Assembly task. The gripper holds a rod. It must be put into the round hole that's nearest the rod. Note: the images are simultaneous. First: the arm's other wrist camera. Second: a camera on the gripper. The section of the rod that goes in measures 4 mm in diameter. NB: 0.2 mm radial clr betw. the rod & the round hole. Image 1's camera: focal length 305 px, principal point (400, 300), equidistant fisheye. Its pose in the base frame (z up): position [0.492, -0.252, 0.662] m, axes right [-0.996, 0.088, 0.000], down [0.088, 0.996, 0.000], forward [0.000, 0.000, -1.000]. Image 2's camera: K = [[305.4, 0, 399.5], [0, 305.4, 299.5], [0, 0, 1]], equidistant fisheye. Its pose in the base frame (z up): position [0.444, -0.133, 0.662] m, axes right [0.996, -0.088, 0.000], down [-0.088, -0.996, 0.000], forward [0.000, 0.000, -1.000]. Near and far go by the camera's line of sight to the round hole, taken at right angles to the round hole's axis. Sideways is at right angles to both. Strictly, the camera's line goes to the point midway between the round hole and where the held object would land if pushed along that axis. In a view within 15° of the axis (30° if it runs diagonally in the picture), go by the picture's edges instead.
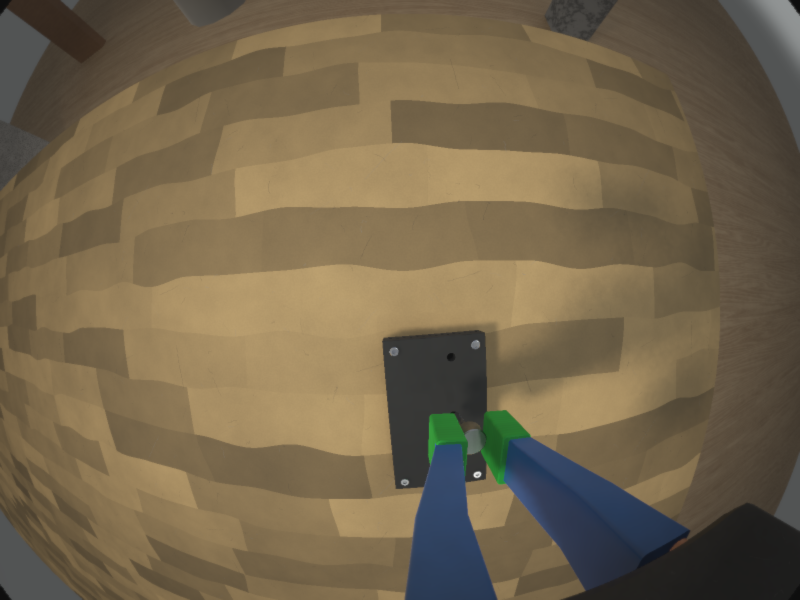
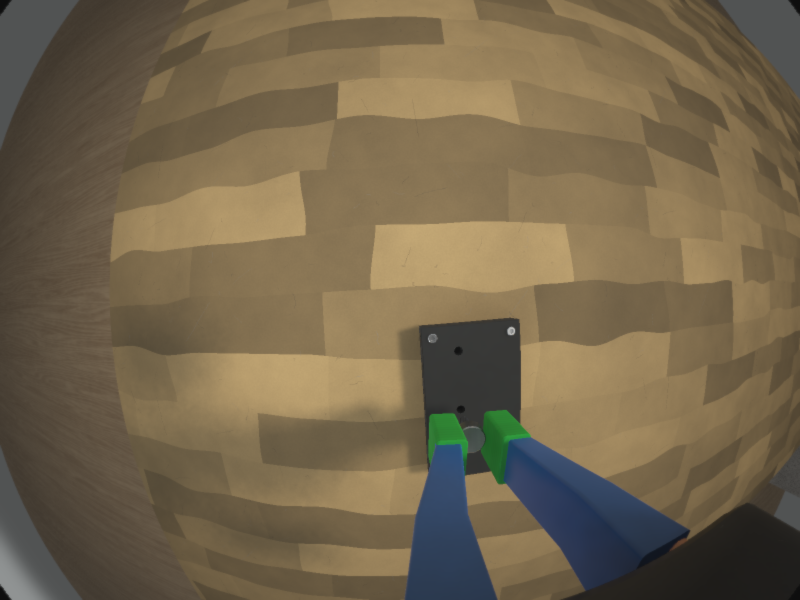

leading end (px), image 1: (456, 415)
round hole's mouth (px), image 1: (453, 415)
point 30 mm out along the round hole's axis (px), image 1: (465, 440)
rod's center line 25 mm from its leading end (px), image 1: (471, 440)
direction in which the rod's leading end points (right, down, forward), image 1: [-0.09, -0.06, 0.99]
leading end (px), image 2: (463, 419)
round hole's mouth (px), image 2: (460, 409)
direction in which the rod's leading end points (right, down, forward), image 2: [0.09, 0.06, 0.99]
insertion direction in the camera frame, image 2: [0.00, 0.00, 1.00]
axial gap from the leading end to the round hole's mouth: 7.3 mm
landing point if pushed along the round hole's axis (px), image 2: (460, 414)
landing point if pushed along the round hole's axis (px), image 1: (453, 410)
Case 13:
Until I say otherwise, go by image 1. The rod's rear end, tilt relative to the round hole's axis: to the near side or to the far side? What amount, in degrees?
far side, 5°
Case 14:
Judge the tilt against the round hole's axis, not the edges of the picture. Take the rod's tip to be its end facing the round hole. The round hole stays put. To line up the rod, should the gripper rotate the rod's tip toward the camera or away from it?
Rotate the tip 5° away from the camera.
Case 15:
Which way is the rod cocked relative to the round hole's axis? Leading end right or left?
left
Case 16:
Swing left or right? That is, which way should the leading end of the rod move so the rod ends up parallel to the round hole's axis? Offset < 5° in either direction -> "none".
none
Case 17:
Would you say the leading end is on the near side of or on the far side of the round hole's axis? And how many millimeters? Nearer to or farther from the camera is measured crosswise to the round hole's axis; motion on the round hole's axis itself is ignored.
near side, 2.5 mm
